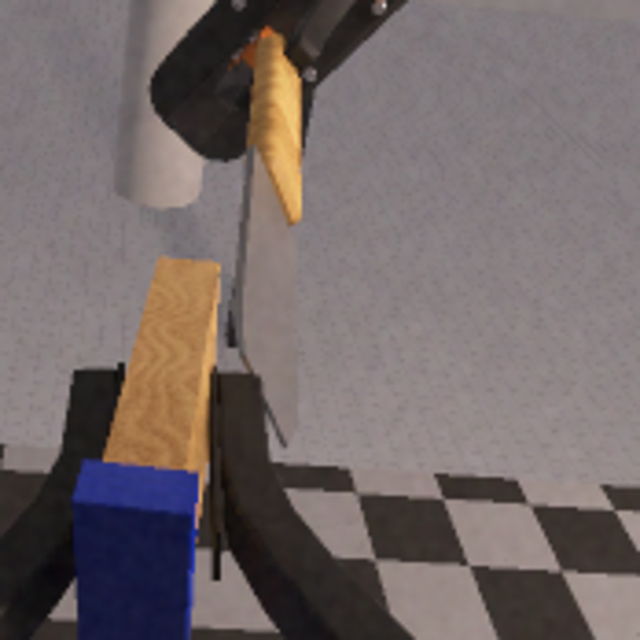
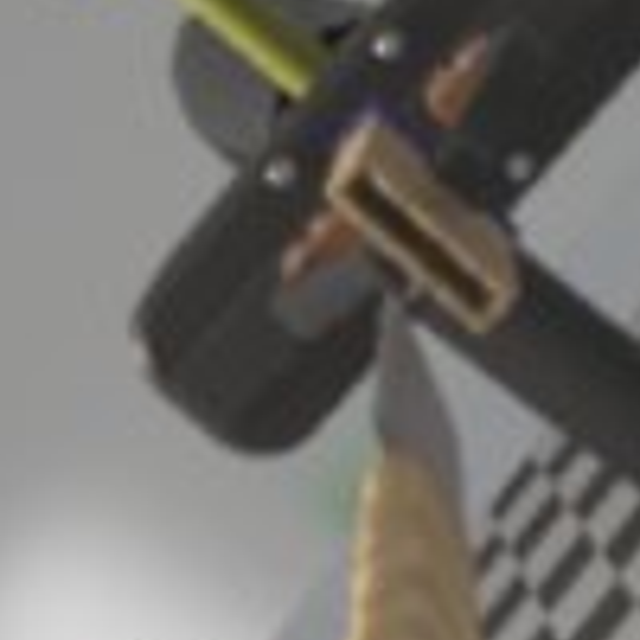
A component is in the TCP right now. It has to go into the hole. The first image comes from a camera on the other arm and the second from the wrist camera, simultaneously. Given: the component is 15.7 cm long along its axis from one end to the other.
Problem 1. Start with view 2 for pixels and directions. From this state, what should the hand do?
Roll the component 25 degrees anticlockwise, as seen from its rear end. Move the component 16.3 mm toward the top of the picture. Then push it straight in.

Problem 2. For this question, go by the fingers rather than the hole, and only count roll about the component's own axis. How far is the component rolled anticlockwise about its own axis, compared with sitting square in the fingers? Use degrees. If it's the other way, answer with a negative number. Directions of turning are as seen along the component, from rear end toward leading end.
25
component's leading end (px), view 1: (264, 402)
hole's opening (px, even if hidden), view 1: (185, 355)
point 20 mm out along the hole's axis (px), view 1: (199, 283)
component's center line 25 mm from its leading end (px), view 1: (267, 313)
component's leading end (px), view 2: (423, 358)
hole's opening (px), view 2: (422, 245)
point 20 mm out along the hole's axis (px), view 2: (419, 275)
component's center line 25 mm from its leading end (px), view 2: (422, 404)
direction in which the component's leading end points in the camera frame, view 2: [0.02, -0.41, 0.91]
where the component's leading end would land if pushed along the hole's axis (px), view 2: (423, 349)
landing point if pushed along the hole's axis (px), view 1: (262, 423)
